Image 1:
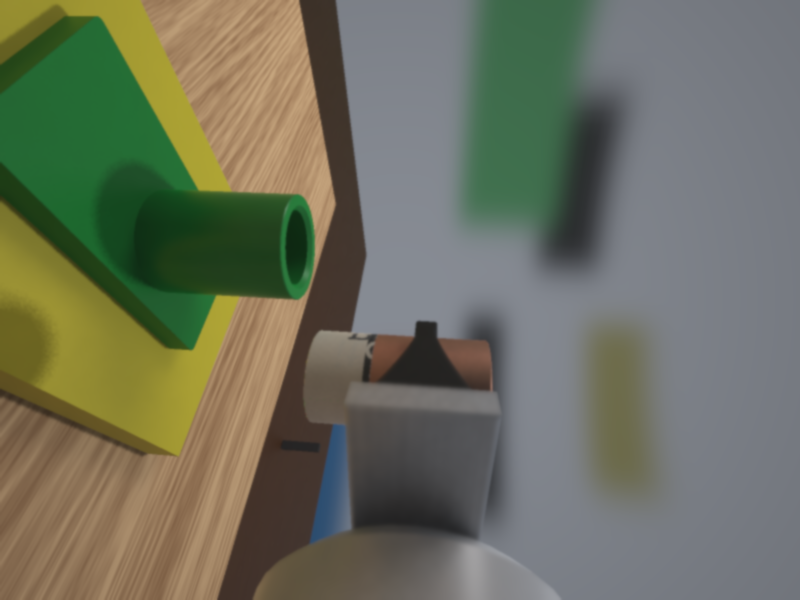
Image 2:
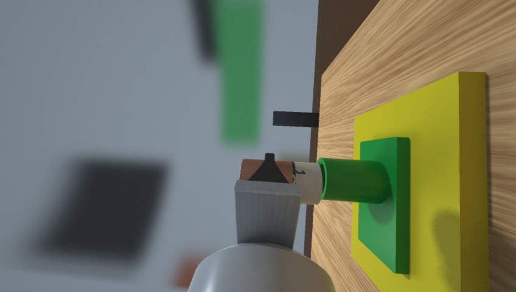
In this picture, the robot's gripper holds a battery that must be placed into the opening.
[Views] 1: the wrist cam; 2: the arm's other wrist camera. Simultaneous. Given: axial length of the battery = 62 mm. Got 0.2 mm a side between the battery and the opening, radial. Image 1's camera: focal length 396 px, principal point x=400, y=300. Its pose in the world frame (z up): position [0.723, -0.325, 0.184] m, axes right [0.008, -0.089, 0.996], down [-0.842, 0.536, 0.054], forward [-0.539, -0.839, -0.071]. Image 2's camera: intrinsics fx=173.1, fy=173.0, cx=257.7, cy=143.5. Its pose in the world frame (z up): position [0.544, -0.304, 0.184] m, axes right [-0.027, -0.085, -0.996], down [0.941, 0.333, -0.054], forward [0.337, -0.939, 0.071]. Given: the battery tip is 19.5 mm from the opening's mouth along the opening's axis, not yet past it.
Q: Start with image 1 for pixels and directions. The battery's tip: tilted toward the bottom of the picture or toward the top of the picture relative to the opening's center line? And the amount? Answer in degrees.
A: 0 degrees

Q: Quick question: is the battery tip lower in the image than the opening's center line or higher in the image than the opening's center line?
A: Lower

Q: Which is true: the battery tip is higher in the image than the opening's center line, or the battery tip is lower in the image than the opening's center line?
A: Lower

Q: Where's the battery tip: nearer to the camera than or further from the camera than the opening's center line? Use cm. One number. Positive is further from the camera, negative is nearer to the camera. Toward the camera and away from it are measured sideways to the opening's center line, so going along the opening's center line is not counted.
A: -3.01

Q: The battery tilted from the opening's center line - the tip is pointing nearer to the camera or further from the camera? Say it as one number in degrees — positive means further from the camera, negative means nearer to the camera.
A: 0
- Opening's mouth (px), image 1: x=300, y=247
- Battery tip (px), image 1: x=317, y=375
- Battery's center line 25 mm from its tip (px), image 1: x=384, y=380
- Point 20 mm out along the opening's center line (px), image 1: x=344, y=249
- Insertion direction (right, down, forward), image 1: [-1.00, -0.05, 0.07]
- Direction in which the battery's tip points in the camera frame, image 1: [-1.00, -0.05, 0.07]
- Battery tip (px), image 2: x=316, y=183
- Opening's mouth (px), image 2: x=320, y=178
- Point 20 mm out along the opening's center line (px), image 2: x=302, y=176
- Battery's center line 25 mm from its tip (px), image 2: x=285, y=181
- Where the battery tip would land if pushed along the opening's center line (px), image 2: x=341, y=185
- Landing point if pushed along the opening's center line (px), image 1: x=265, y=371

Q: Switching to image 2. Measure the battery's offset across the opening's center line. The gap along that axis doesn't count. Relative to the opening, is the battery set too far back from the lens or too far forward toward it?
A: Too far forward toward the lens, 59.2 mm.
